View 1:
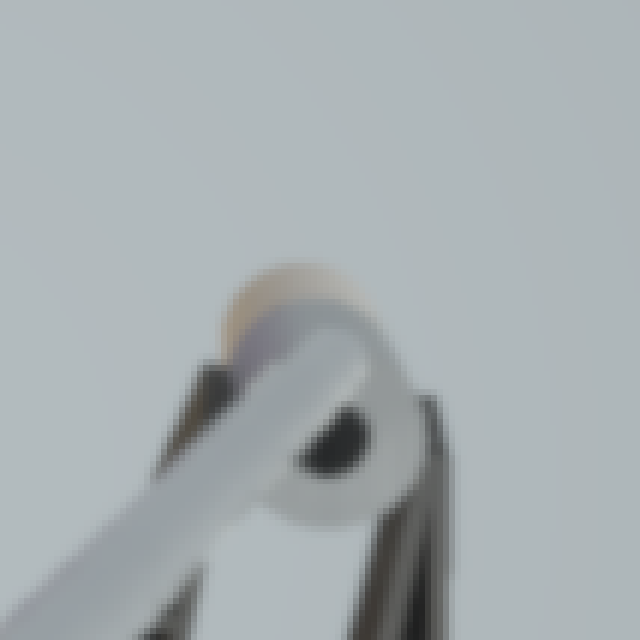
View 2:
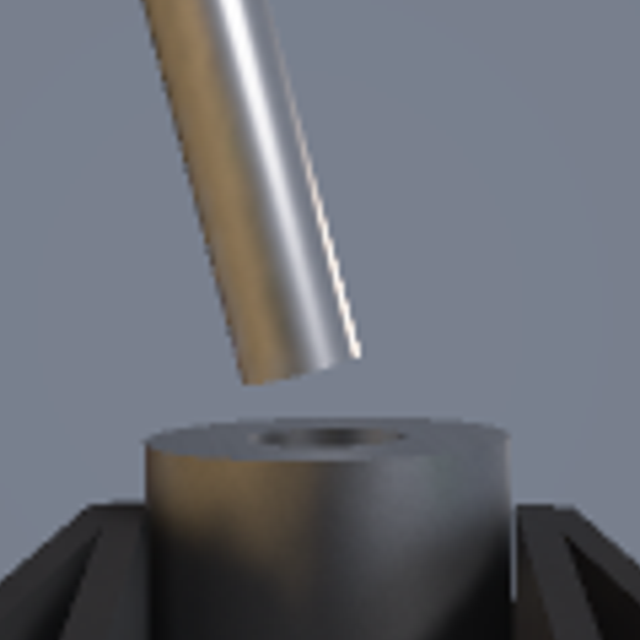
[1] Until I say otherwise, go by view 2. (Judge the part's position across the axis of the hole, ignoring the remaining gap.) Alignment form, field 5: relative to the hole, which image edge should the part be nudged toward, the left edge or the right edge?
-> Right edge
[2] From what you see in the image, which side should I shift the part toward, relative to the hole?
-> The right
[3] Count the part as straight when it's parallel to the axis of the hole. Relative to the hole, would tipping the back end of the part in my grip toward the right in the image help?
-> Yes
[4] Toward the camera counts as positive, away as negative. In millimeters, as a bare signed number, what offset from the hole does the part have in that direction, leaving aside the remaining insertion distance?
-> -9.6
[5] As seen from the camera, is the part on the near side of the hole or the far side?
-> far
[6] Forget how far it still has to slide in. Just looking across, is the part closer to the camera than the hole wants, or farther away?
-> farther away
